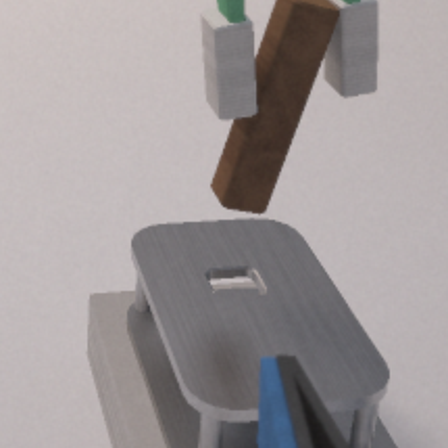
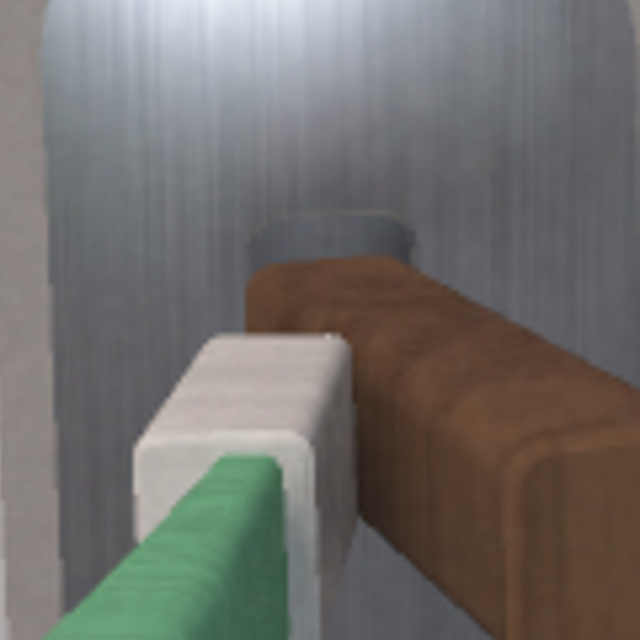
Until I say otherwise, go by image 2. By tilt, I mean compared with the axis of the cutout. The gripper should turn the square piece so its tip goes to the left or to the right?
So the tip goes to the right.
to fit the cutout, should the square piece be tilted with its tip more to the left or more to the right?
right
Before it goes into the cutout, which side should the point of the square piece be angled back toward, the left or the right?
It should be angled back toward the right.
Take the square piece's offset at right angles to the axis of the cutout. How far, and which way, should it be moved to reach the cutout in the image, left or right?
1 mm right
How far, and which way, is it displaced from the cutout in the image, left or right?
1 mm left
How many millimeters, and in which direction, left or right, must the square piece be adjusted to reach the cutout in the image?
1 mm, right
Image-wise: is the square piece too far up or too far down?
Too far up
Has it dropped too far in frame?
No
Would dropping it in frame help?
Yes
